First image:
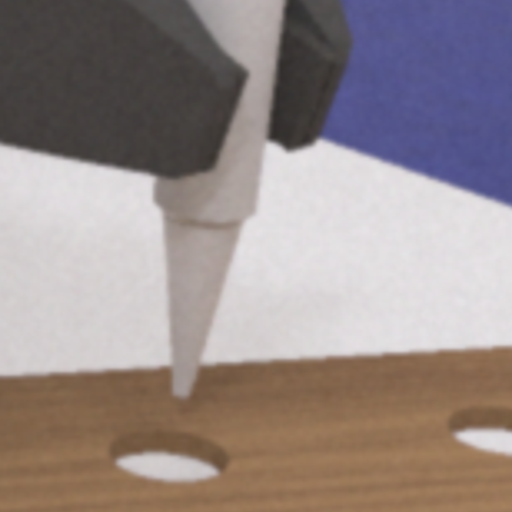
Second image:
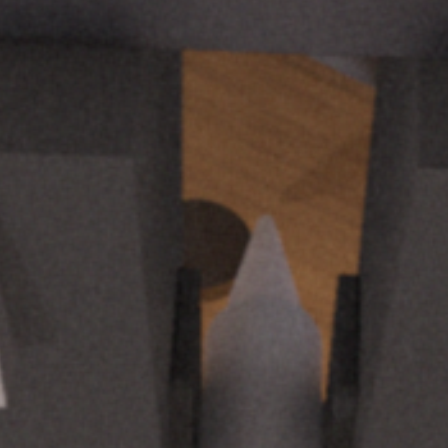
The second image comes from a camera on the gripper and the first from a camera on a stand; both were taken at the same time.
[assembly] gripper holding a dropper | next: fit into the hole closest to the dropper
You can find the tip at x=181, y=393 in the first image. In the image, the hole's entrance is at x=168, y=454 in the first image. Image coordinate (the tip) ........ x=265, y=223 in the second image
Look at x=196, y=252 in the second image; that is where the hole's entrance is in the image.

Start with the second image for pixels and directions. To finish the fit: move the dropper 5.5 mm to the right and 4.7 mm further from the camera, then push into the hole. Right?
No. That move goes the wrong way. Move the dropper 5.5 mm to the left and 4.7 mm further from the camera. Then push it straight in.
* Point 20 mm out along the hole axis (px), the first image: x=193, y=228
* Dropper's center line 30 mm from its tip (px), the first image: x=223, y=53
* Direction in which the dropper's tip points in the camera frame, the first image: [-0.15, 0.93, 0.34]
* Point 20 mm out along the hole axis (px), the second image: x=181, y=397
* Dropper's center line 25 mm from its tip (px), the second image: x=261, y=413
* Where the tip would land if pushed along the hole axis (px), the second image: x=266, y=206
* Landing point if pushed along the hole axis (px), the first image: x=178, y=420
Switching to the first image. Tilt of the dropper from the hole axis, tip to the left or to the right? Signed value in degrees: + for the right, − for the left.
-1
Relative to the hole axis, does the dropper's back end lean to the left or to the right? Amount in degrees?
Right, 1 degree
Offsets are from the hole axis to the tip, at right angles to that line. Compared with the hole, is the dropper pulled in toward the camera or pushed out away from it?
Pushed out
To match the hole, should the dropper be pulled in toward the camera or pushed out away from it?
Pulled in
